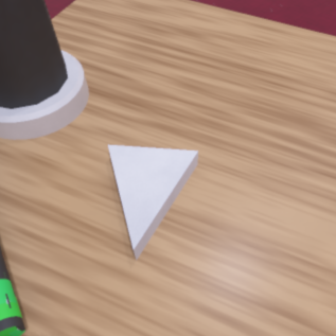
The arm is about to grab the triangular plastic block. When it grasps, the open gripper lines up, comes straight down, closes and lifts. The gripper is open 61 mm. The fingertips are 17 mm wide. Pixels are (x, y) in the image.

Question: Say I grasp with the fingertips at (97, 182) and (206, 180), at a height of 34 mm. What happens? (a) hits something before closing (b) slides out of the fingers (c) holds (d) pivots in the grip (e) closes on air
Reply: e
